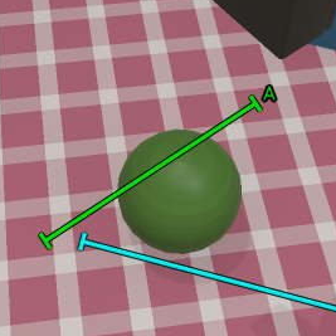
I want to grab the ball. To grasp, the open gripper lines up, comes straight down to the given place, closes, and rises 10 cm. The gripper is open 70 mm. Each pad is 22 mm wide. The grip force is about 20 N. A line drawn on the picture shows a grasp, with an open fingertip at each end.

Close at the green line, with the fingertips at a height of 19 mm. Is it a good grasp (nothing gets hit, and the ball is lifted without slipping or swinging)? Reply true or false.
true
